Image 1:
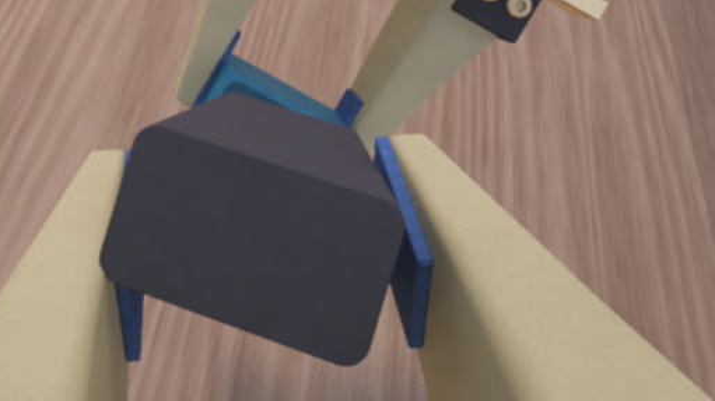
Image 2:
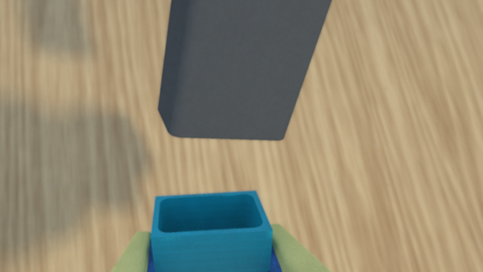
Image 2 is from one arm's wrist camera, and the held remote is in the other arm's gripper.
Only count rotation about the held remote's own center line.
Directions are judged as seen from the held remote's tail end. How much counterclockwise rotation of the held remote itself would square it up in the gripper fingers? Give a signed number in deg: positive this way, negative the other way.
20
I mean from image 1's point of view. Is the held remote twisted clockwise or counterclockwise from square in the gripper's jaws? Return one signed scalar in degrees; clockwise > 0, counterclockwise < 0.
20
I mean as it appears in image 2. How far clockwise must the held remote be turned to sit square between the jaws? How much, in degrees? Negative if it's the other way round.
-20
